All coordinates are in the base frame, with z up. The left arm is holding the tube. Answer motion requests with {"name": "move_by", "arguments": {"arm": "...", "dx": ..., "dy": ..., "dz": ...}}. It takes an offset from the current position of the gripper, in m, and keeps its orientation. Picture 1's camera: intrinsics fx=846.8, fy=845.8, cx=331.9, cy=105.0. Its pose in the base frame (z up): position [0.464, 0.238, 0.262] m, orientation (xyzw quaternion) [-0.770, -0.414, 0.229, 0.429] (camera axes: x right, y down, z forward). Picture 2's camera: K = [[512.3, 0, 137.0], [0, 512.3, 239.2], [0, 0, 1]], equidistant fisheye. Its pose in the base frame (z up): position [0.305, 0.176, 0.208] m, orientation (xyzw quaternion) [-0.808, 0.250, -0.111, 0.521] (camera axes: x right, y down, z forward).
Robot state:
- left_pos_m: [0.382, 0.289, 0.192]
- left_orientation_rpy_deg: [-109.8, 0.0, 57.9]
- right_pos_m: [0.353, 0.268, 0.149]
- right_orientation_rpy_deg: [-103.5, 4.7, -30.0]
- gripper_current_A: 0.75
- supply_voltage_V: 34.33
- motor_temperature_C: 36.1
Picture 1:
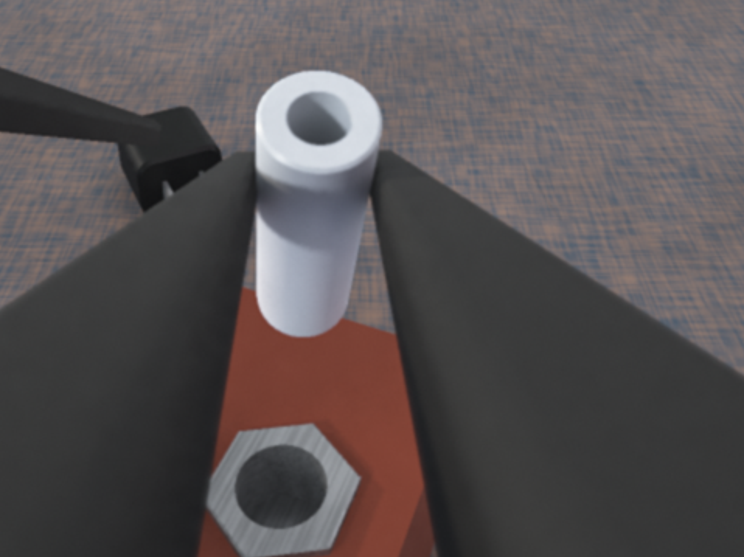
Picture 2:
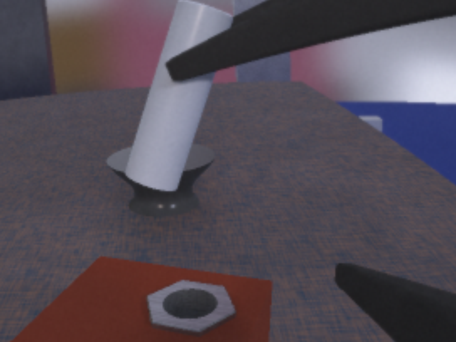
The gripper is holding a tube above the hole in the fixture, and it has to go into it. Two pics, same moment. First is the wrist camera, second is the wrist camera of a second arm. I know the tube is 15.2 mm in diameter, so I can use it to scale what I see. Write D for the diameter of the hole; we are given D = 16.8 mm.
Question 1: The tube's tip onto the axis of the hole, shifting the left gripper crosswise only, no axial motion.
{"name": "move_by", "arguments": {"arm": "left", "dx": 0.005, "dy": -0.009, "dz": 0.000}}
